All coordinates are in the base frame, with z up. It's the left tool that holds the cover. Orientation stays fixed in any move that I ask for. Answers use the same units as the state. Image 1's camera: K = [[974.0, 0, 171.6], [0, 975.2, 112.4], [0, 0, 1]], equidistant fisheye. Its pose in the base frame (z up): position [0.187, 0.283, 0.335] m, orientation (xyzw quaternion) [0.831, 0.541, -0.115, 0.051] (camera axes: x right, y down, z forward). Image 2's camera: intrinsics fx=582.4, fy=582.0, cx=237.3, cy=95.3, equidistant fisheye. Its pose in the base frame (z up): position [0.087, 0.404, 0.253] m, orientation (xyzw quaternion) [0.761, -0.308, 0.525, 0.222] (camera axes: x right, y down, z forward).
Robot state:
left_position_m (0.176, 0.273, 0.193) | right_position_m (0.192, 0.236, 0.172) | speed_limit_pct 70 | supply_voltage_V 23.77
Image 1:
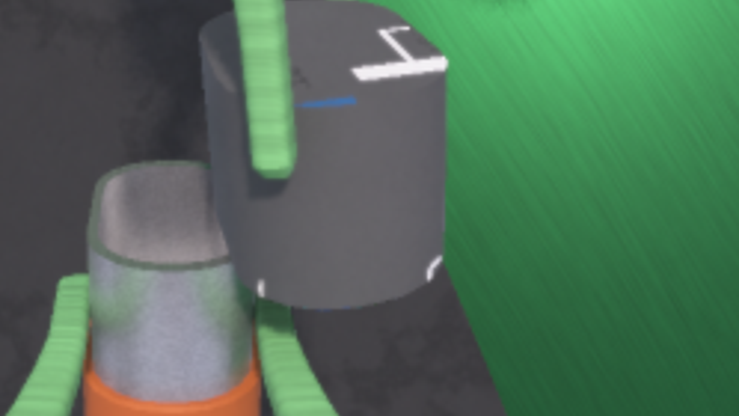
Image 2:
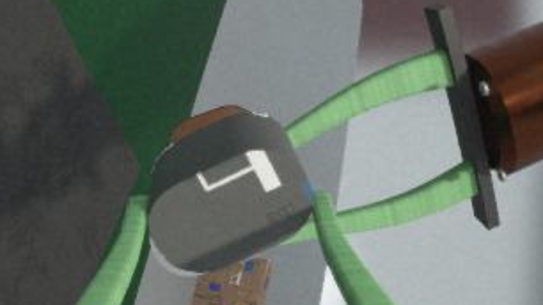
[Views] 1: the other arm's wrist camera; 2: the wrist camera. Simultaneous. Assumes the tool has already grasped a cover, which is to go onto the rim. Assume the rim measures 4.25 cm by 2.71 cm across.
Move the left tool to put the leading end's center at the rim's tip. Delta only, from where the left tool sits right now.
(-0.012, -0.023, -0.007)
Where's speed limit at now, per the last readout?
70%
